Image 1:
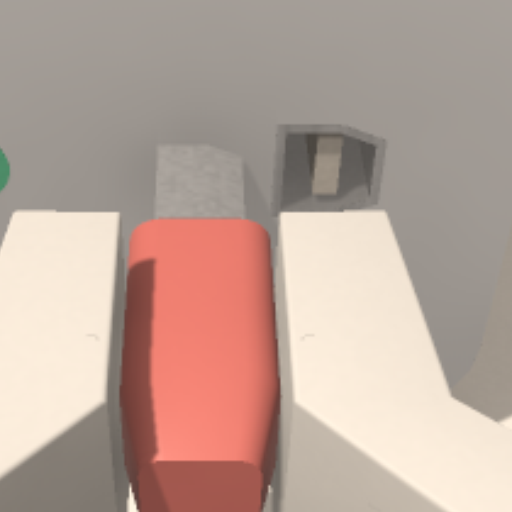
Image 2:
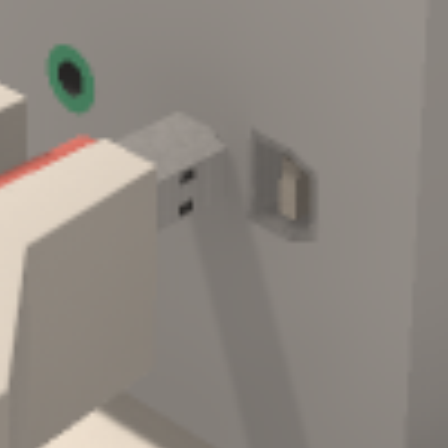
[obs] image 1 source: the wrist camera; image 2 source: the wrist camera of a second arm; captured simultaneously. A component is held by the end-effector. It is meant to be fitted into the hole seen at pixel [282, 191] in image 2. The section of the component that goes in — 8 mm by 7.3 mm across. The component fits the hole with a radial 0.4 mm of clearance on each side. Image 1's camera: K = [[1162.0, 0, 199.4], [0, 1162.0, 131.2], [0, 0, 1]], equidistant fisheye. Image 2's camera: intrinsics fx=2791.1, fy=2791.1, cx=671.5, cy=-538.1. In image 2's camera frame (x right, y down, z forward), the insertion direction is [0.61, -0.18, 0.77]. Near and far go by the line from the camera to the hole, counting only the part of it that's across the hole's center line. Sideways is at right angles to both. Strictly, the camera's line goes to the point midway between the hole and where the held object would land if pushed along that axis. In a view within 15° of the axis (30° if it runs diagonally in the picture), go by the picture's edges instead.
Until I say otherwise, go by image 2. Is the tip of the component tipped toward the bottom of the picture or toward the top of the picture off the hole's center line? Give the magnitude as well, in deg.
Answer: 0.0 degrees
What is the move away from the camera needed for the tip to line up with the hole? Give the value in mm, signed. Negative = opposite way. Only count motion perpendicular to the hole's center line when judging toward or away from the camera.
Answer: -9
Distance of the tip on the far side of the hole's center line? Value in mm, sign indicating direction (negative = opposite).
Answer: 9
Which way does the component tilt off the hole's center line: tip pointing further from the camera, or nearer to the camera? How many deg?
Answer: 0.0 degrees
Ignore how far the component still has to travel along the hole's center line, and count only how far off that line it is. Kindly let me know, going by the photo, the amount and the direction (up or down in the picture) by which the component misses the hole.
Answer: Up, 7 mm
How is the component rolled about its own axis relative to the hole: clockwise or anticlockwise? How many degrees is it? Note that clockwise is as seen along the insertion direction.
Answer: Anticlockwise, 0.9 degrees
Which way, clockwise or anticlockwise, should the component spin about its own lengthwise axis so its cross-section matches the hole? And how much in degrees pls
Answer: Clockwise, 0.9 degrees
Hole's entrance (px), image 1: (328, 172)
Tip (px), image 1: (200, 179)
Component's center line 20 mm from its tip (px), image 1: (200, 346)
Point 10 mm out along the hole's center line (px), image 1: (338, 248)
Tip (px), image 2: (203, 157)
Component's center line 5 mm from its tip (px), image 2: (167, 176)
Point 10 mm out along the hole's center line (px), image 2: (209, 230)
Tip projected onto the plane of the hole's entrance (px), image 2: (204, 157)
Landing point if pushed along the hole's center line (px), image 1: (200, 178)
